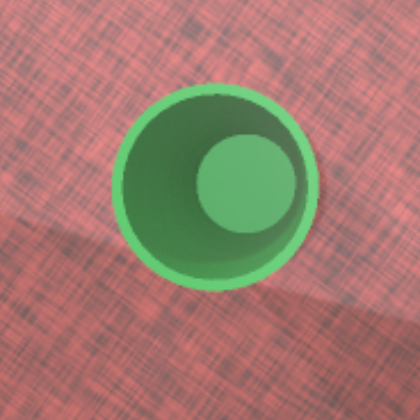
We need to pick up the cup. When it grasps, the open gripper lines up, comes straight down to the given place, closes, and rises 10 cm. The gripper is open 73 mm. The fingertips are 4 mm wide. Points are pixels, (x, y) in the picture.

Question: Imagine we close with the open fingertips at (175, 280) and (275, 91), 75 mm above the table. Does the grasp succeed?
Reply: Yes
